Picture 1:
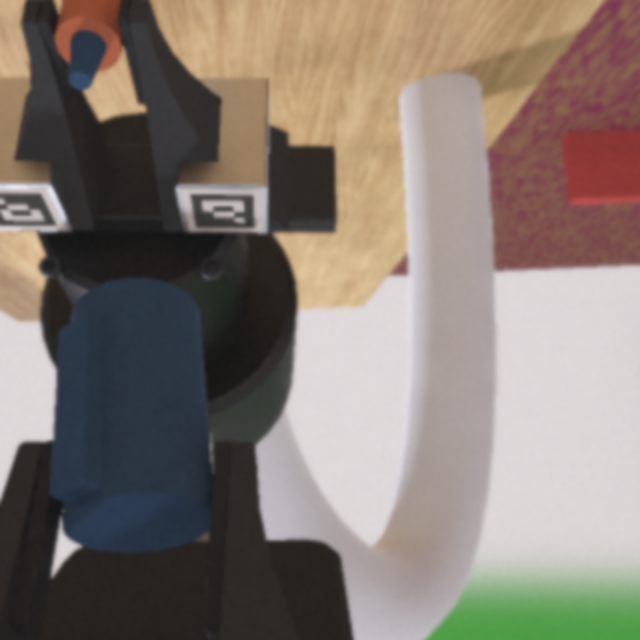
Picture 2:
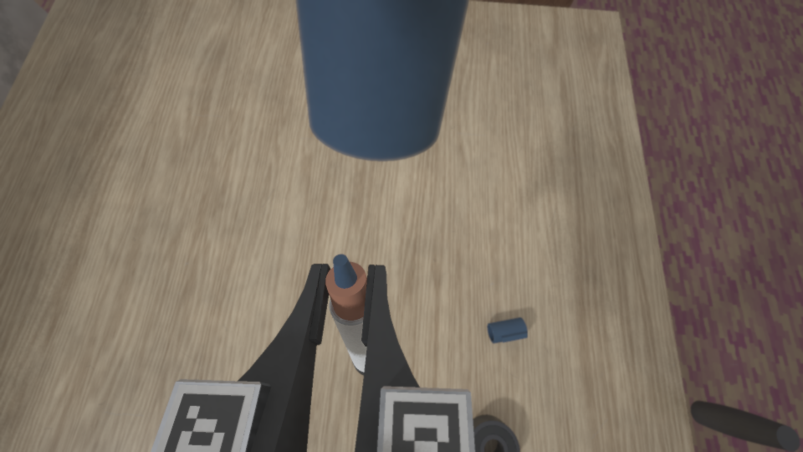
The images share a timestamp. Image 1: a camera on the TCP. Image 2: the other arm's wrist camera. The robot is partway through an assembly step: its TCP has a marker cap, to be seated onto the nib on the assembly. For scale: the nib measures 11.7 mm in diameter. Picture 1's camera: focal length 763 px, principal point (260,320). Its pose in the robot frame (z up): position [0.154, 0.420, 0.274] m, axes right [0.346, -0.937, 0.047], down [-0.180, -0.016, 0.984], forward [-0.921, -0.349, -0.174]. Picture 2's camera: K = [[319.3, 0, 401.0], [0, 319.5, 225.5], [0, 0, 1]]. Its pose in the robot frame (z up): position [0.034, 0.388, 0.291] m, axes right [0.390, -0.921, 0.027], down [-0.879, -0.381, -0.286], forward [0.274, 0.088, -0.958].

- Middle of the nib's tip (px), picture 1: (80,81)
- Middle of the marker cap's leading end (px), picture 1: (136,316)
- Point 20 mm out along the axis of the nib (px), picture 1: (59,176)
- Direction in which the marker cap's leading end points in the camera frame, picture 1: [-0.11, -0.80, 0.59]
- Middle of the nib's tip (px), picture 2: (340,260)
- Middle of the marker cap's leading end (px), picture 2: (375,123)
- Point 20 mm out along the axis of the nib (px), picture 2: (322,201)
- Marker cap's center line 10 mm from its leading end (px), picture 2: (380,39)
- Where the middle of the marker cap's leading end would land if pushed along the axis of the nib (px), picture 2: (390,280)
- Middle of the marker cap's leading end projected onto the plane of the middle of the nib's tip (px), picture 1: (164,107)
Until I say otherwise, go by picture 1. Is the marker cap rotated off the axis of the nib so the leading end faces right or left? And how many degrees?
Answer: 6° left
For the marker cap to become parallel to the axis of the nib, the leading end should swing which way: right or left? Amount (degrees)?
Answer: 6° right
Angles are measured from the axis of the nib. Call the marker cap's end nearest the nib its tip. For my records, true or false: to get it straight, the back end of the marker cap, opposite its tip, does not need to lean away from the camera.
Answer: False
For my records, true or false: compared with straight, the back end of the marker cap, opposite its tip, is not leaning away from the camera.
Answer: True
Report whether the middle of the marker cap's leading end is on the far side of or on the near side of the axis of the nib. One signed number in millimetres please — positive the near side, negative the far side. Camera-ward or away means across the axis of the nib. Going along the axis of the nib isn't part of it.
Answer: -1
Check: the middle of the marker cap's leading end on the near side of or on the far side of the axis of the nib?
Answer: Far side
